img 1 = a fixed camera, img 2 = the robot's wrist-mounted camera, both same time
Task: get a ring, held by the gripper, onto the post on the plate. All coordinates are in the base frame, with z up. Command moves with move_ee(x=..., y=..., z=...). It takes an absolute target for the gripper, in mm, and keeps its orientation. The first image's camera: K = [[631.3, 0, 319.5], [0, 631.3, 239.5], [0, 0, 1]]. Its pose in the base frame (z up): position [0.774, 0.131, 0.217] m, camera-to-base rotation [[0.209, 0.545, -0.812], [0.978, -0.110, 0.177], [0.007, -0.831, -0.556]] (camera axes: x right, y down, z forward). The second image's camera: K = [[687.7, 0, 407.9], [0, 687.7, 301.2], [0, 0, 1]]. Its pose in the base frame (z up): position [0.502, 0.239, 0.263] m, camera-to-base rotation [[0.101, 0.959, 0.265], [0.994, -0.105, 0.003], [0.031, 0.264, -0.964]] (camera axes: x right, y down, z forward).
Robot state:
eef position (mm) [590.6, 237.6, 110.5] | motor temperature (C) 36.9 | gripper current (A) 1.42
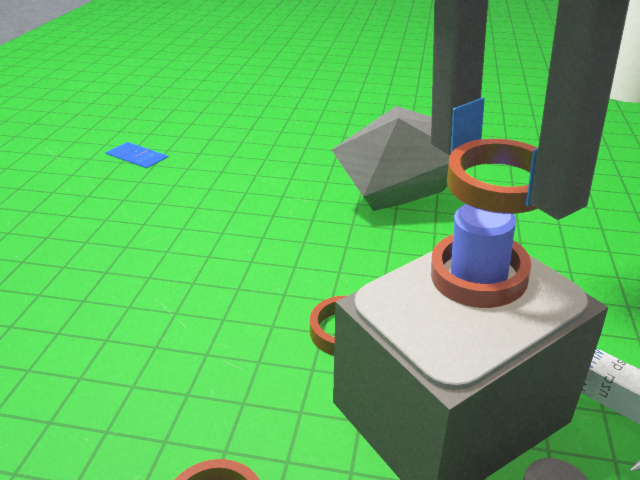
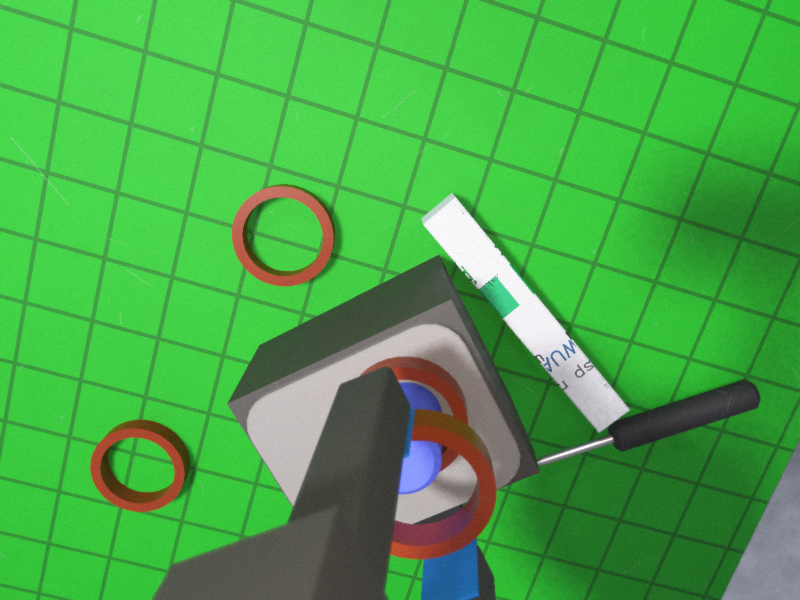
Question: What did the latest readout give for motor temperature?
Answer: 36.9 C
